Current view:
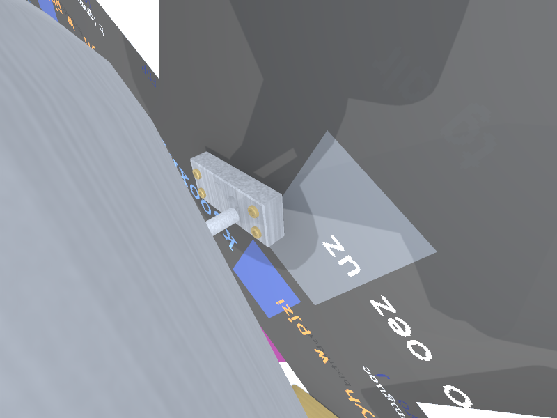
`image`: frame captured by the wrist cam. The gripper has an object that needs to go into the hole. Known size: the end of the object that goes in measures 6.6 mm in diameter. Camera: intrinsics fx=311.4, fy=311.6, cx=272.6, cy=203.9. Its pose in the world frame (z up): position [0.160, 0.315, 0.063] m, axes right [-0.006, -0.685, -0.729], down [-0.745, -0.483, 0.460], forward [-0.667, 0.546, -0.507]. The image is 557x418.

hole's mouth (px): (233,203)
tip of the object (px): (234,214)
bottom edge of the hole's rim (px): (238,210)
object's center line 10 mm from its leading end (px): (214,225)
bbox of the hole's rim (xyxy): [228, 195, 239, 210]
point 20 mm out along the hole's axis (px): (191,227)

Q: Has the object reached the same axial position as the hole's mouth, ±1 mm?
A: yes
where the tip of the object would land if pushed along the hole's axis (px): (234,214)

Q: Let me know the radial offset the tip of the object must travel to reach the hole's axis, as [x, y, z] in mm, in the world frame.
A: [6.2, -0.1, 0.0]

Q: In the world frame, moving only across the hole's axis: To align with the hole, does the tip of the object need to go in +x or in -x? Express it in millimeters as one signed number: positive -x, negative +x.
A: -6

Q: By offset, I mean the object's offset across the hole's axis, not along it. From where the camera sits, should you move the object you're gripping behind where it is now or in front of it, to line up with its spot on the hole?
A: In front

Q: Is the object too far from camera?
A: Yes

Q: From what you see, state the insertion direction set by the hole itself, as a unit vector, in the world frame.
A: [0.00, 0.00, -1.00]

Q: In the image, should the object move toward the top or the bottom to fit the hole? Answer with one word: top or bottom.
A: top

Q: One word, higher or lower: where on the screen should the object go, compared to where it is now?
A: higher

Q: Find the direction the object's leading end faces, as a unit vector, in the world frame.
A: [-0.02, -0.01, -1.00]

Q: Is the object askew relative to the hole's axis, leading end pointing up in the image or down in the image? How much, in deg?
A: 1° down
